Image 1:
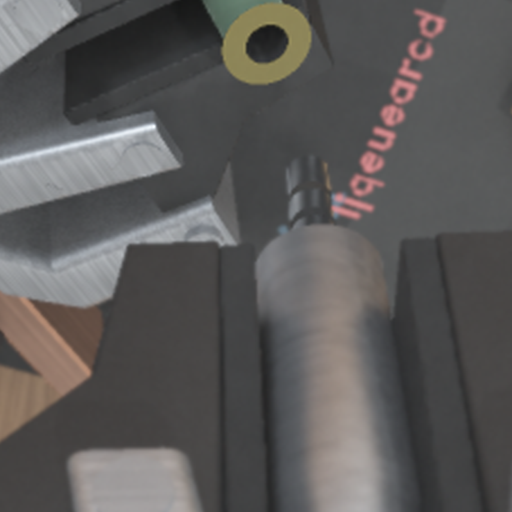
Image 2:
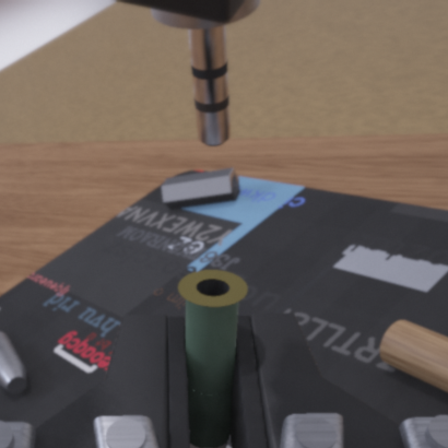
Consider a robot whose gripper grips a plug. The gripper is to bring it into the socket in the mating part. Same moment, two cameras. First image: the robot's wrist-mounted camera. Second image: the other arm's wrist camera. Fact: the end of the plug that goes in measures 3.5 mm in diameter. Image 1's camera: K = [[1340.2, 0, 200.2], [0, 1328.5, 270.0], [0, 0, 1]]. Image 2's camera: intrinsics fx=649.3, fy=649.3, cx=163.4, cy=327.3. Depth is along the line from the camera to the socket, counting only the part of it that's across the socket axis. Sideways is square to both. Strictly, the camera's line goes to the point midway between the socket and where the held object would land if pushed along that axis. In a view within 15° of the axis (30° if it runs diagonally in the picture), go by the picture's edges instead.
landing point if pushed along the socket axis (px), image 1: (241, 52)
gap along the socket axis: 2.0 cm
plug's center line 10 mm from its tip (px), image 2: (208, 47)
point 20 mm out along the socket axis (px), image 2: (219, 131)
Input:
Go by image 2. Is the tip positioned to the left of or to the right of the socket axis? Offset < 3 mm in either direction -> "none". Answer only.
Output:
none
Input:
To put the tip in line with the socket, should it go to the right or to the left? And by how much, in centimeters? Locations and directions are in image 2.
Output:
0.0 cm
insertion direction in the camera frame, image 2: [0.01, 0.81, 0.58]
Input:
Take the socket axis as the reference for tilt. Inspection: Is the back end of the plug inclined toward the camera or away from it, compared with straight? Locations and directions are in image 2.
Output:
The back end is inclined 14° toward the camera.
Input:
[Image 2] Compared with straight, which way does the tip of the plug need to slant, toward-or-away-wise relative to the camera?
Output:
Toward the camera
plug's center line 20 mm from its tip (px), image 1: (323, 327)
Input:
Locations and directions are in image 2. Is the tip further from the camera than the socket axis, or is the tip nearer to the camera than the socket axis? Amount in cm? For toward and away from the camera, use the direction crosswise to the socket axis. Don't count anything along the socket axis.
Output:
nearer, 0.2 cm
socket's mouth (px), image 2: (212, 287)
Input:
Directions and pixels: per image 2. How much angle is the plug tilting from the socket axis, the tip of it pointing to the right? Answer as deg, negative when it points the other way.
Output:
+5
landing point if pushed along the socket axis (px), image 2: (208, 298)
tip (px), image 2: (214, 139)
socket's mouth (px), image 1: (266, 44)
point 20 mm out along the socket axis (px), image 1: (335, 159)
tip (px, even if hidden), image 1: (306, 168)
